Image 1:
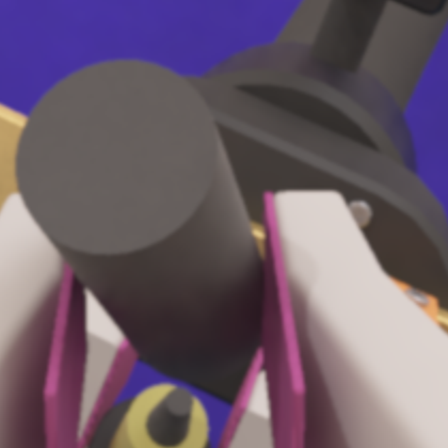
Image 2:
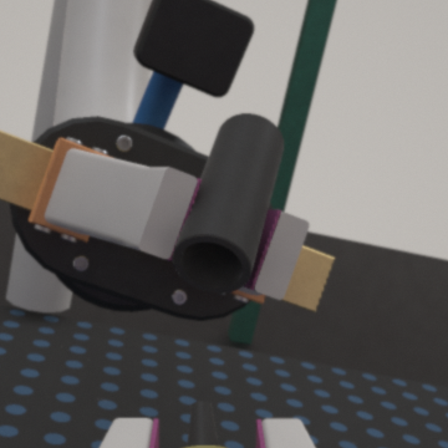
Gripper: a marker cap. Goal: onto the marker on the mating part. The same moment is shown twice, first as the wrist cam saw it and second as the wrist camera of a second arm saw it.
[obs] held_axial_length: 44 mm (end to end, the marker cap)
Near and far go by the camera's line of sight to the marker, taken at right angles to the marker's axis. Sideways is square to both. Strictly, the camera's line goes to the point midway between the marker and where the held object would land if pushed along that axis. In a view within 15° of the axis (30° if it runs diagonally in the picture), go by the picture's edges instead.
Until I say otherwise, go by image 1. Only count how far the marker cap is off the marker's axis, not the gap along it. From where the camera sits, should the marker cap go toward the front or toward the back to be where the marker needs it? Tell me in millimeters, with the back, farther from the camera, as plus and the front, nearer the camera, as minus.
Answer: +1.8 mm

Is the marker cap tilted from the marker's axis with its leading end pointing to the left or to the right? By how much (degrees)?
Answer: right, 14°

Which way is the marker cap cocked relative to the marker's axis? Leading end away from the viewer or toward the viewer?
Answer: away

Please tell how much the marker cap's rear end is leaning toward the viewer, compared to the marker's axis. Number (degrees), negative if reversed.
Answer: 16
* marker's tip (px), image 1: (179, 401)
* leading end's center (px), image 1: (198, 305)
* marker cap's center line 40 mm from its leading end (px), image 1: (126, 173)
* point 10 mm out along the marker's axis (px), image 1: (194, 372)
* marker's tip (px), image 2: (201, 404)
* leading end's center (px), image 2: (211, 265)
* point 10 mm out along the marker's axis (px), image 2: (199, 354)
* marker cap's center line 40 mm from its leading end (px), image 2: (246, 153)
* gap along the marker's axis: 30.5 mm
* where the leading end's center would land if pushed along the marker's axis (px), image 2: (217, 407)
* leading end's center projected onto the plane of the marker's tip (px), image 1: (153, 402)

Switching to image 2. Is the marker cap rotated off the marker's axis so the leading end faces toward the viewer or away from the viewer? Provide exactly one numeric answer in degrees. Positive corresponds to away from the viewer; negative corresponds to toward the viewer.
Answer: -16

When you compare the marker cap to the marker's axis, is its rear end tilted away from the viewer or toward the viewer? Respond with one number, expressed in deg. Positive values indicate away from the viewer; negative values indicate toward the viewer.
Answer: 16
